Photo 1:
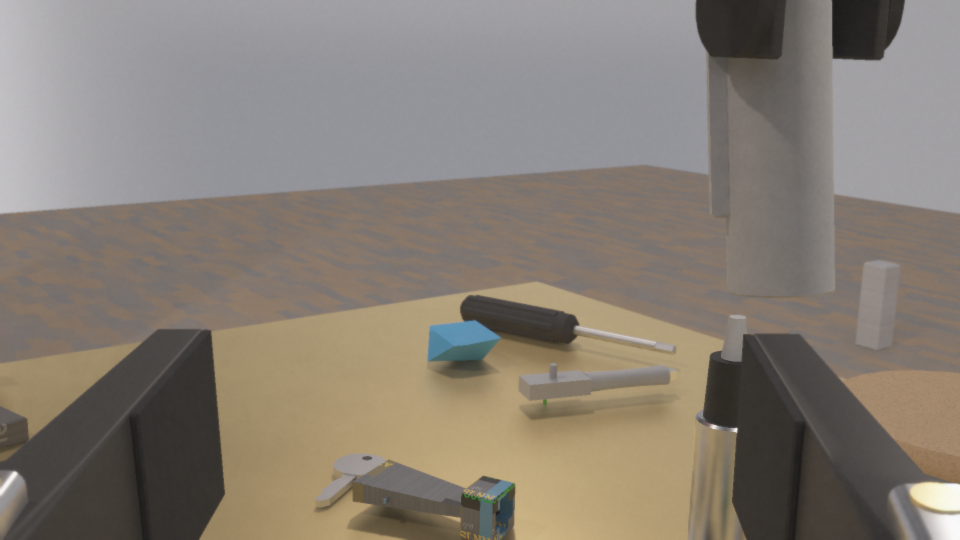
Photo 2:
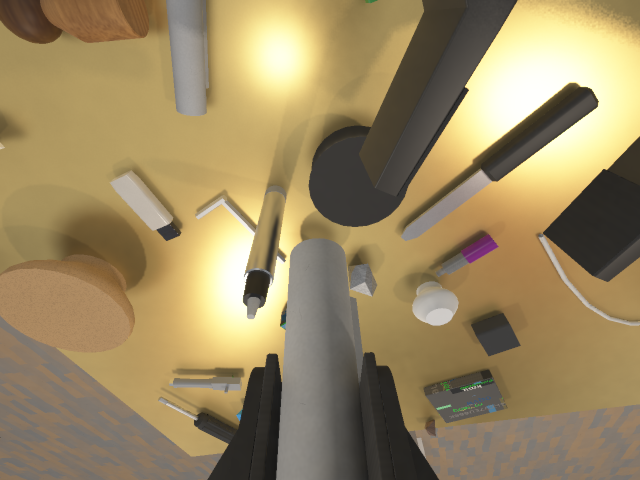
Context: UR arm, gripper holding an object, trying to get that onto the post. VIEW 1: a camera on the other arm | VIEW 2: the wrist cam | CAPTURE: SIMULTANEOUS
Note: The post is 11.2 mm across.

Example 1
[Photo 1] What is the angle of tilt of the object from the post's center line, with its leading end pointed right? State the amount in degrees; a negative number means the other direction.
5
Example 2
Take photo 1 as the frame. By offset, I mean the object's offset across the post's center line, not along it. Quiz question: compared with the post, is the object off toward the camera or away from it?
Toward it
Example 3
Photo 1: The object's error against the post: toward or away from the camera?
Toward
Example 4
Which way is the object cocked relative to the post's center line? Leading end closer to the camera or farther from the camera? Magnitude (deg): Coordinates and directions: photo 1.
6° closer
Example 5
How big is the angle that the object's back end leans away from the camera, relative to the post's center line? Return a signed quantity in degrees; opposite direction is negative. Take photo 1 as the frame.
6
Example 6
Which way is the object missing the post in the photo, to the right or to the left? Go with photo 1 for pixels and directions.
It's missing it to the right.
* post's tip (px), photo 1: (737, 316)
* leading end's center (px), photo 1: (780, 291)
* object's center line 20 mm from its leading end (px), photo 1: (778, 158)
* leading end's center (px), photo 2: (317, 257)
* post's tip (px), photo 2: (250, 317)
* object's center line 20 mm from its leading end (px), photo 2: (319, 320)
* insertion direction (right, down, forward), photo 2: [-0.01, -0.60, 0.80]
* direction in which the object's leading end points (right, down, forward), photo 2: [-0.02, -0.70, 0.71]
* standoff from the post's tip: 18.8 mm
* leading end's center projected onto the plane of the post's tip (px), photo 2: (317, 220)
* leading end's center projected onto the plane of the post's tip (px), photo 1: (770, 409)
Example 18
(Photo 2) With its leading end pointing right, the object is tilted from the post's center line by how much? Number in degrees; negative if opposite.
-2
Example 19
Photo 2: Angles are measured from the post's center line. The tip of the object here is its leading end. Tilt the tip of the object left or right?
Right
